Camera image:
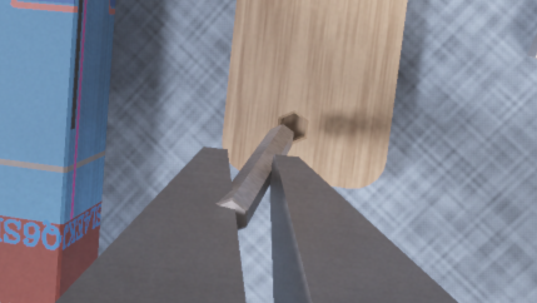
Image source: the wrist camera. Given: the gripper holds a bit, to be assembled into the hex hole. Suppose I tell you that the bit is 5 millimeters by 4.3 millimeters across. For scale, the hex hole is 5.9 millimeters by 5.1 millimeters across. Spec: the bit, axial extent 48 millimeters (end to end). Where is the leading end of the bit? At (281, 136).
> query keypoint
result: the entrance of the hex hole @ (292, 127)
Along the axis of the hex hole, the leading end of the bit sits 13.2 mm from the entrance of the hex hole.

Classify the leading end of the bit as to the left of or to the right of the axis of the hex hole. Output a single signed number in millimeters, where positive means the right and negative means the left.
-1

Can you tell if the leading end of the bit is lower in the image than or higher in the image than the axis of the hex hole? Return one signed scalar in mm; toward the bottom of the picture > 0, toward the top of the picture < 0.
0

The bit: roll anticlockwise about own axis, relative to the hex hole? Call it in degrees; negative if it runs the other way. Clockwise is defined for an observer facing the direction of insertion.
-1

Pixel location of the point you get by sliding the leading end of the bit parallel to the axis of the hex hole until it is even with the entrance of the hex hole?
(289, 128)

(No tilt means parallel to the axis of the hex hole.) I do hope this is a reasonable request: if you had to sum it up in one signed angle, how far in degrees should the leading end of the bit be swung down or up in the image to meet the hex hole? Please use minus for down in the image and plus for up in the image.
-5°

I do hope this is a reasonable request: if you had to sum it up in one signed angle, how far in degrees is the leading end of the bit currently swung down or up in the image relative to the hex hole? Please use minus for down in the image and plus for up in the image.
+5°
